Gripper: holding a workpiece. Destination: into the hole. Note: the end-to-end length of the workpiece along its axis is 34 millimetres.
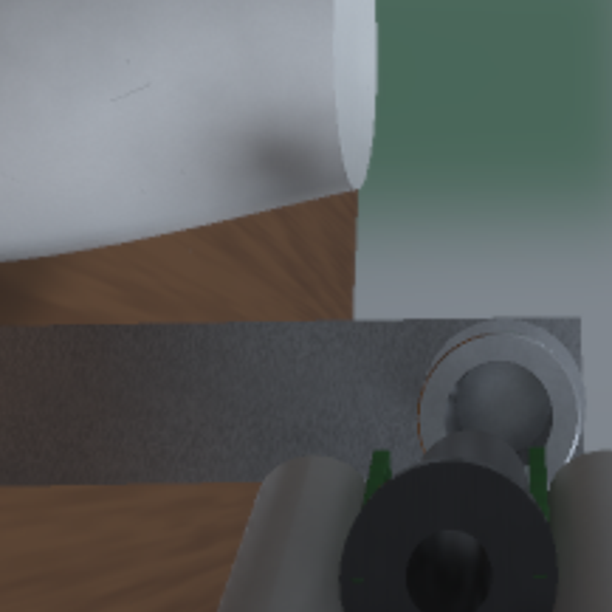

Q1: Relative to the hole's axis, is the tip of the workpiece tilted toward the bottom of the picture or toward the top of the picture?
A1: up
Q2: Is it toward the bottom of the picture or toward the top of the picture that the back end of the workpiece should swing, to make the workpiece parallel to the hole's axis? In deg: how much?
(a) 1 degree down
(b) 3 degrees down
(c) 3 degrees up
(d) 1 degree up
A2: c
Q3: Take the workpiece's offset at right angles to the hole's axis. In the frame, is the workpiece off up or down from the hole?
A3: down
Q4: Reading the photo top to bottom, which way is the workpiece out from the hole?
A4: Toward the bottom
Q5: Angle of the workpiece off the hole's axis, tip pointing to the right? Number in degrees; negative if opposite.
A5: 0
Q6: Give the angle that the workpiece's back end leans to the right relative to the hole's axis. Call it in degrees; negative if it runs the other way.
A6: 0
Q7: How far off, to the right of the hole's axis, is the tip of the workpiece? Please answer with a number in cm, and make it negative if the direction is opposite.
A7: -0.18
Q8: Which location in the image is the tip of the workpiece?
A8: (469, 491)
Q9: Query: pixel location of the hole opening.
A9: (498, 416)
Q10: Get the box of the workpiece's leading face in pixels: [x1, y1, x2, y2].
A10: [411, 430, 528, 553]
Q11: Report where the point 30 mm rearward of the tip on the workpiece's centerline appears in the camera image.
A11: (452, 563)
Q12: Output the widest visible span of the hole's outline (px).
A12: 114 px
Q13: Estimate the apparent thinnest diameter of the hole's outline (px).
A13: 108 px
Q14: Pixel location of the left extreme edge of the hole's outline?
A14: (444, 416)
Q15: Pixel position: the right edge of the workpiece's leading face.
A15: (528, 491)
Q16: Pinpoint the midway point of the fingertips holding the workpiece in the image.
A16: (462, 529)
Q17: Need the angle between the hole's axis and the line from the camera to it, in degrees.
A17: 5 degrees
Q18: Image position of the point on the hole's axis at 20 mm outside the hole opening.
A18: (494, 429)
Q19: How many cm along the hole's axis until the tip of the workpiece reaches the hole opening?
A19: Unclear from nearly end-on: about 3.10 to 4.90 cm. A side view would settle it.
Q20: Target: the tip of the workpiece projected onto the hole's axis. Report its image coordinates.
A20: (487, 447)
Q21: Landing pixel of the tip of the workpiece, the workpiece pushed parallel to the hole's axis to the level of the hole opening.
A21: (485, 449)
